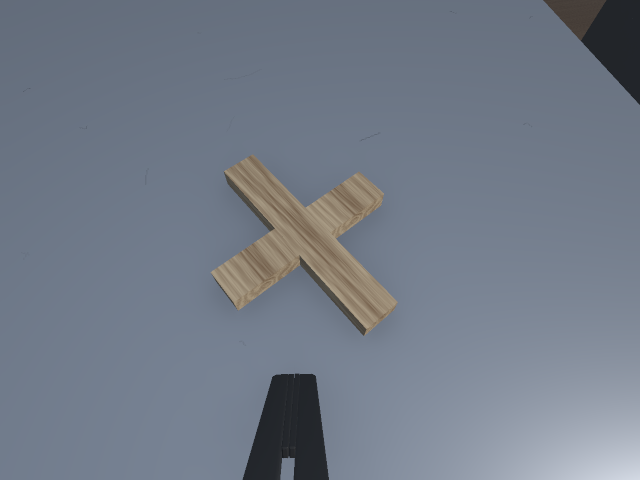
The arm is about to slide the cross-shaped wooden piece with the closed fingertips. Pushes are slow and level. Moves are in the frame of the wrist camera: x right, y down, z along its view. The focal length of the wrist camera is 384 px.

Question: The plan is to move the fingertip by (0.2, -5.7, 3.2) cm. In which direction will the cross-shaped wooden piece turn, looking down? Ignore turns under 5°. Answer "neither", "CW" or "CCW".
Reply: neither
